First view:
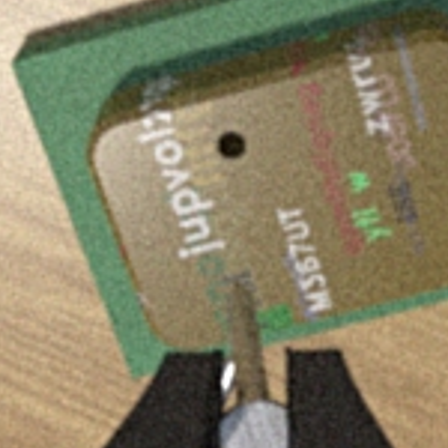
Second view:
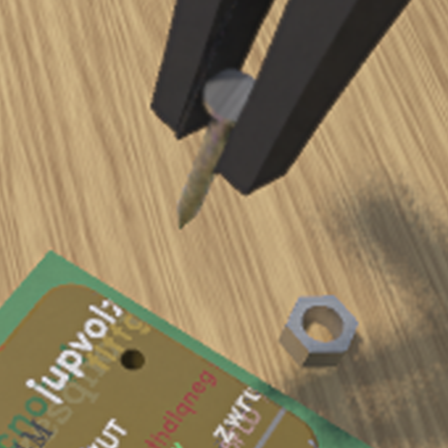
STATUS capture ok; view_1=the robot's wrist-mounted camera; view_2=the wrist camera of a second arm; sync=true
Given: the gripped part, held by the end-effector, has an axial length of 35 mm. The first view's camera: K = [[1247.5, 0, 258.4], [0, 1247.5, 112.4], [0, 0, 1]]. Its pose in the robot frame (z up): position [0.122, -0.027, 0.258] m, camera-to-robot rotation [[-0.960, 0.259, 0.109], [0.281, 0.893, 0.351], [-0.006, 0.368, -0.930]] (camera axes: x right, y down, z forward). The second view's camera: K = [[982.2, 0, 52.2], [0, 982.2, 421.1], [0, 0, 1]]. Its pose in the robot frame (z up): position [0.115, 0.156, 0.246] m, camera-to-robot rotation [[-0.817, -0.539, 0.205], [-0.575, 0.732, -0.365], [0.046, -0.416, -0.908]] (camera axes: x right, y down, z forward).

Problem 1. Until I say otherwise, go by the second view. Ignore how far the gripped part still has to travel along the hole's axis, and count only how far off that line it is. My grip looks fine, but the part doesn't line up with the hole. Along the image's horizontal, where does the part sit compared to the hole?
To the right of it.
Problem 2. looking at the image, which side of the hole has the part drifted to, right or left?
right
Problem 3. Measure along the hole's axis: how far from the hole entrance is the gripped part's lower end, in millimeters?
51.5 mm
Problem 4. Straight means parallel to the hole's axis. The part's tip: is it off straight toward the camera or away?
Away, by 3°.
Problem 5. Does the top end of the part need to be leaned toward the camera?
No
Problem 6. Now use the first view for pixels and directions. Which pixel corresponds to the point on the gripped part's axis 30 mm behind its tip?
[254, 407]
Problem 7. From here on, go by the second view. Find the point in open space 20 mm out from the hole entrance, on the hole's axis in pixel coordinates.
[144, 313]
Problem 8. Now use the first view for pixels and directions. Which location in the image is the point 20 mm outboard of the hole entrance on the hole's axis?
[227, 193]
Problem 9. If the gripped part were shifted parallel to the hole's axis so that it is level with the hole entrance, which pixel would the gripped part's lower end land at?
[243, 140]
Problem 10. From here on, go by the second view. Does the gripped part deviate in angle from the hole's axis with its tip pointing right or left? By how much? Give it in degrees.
left, 4°
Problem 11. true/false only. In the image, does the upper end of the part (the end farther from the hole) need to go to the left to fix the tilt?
true
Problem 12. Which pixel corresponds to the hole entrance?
[132, 359]
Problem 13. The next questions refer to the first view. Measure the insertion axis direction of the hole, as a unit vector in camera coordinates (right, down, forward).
[0.01, -0.37, 0.93]
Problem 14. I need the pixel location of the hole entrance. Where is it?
[231, 145]
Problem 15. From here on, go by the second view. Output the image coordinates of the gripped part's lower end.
[180, 227]
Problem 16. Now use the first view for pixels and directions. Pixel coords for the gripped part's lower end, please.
[237, 282]
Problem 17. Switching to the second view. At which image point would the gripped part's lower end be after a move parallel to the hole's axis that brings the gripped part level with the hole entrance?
[142, 364]
